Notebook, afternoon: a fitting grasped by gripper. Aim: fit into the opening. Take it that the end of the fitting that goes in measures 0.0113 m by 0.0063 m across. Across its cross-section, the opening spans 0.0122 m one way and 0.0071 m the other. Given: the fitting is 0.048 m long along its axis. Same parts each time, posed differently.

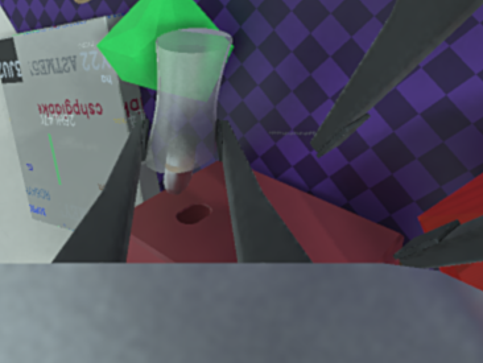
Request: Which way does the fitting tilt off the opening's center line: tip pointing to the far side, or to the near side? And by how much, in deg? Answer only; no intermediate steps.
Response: 0 deg
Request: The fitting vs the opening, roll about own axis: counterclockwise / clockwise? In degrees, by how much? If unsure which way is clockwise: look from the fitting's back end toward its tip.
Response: Counterclockwise, 13 deg
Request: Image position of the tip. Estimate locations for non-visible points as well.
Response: (177, 188)
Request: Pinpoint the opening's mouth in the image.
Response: (193, 213)
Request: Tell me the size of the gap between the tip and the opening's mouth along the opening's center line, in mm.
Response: 7 mm

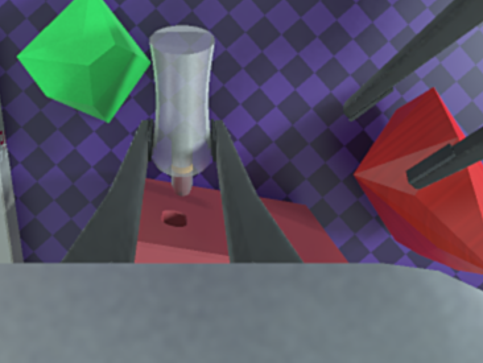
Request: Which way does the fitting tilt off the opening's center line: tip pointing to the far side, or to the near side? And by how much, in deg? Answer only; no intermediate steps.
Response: Far side, 14 deg
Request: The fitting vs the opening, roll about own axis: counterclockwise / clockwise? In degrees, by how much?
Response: 0 deg
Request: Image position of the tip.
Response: (182, 188)
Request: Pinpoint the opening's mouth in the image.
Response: (174, 218)
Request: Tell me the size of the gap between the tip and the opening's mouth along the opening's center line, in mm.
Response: 9 mm

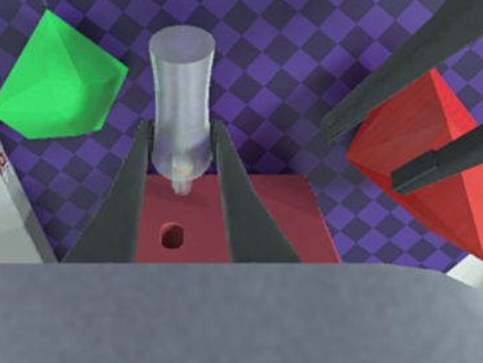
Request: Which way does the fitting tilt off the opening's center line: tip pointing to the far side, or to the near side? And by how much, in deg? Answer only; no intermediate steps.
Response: Far side, 2 deg
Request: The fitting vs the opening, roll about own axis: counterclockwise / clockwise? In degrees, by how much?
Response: Clockwise, 1 deg
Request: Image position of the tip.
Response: (182, 187)
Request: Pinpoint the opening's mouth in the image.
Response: (172, 235)
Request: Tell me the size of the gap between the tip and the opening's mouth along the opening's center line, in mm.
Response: 18 mm

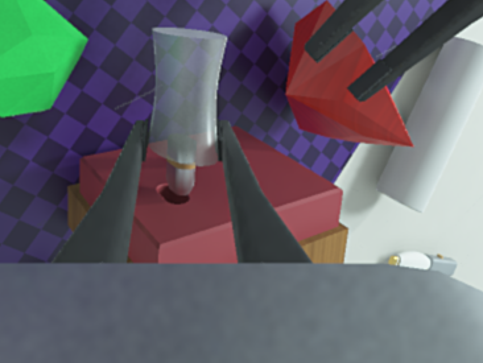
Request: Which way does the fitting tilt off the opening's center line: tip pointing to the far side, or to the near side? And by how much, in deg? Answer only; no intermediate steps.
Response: Near side, 7 deg
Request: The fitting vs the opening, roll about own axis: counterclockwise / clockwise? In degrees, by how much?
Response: Clockwise, 4 deg
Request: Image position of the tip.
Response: (179, 190)
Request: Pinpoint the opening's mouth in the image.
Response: (172, 193)
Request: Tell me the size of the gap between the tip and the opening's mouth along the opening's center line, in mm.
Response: 2 mm

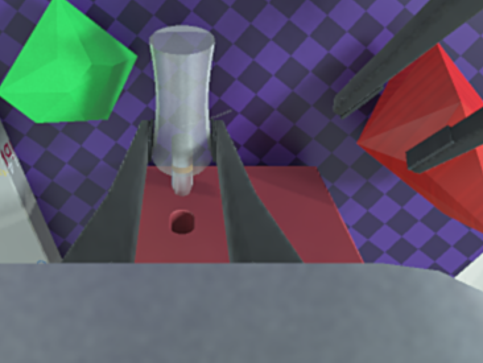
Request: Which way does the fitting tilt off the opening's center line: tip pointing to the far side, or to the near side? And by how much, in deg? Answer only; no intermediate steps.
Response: 0 deg
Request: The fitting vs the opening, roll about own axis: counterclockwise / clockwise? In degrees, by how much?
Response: 0 deg
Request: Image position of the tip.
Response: (182, 188)
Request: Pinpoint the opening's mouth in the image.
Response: (182, 221)
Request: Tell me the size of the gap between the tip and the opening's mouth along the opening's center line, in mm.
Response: 12 mm
